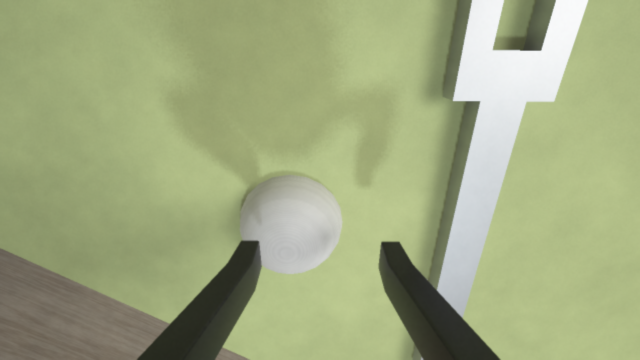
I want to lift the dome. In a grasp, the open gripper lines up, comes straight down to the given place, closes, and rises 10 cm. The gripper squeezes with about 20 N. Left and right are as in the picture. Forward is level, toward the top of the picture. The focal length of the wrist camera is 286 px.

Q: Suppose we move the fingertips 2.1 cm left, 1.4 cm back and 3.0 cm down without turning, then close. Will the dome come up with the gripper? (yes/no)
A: no

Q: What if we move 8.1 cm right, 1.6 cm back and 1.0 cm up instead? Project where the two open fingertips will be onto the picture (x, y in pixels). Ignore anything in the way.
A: (418, 292) and (539, 292)

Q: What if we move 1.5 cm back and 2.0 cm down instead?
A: (269, 253) and (371, 253)

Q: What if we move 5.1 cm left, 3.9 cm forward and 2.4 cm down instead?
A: (168, 168) and (282, 168)

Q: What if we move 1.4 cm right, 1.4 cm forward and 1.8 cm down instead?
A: (289, 214) and (400, 214)

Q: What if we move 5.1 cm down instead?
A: (275, 206) and (365, 206)

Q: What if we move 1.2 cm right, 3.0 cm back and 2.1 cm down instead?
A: (289, 270) and (387, 271)

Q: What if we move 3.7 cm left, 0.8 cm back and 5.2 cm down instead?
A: (223, 215) and (312, 216)

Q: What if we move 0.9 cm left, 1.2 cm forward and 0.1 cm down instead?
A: (241, 234) and (364, 235)
